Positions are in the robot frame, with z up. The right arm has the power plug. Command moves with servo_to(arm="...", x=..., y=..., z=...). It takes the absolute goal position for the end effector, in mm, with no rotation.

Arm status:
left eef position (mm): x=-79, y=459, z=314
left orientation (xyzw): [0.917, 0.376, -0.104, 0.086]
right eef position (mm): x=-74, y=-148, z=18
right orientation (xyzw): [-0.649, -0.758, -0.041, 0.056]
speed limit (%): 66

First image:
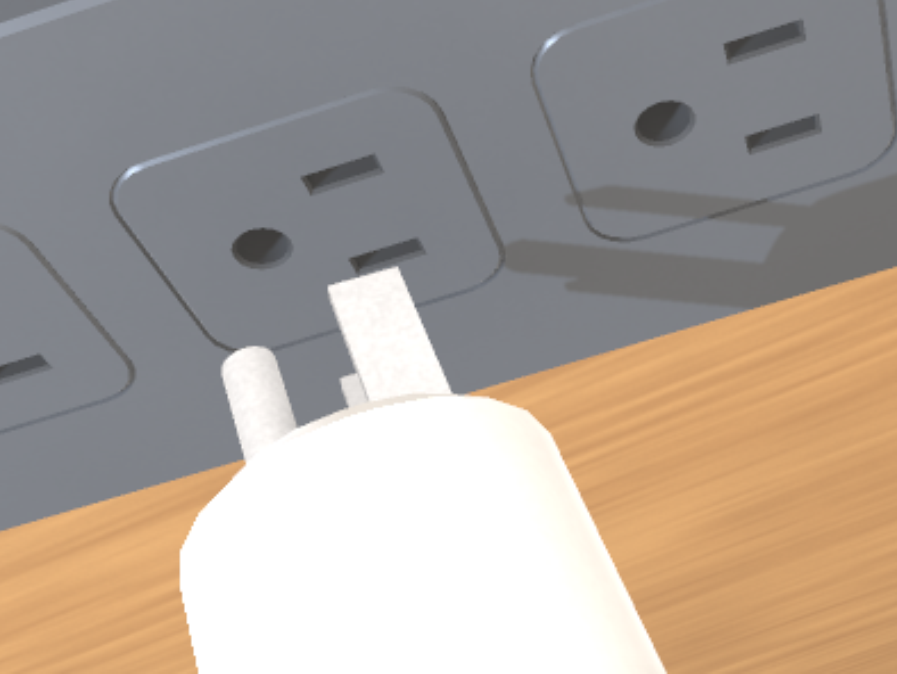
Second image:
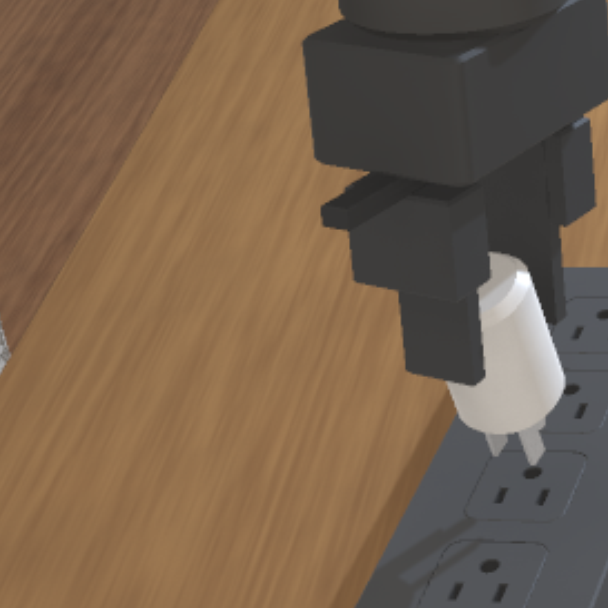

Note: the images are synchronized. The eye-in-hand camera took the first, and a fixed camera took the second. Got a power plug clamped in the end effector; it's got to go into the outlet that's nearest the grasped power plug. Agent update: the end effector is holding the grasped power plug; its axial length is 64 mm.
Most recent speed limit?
66%
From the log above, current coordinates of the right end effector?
x=-74, y=-148, z=18
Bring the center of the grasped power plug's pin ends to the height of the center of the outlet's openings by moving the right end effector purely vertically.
servo_to(arm="right", x=-74, y=-148, z=2)
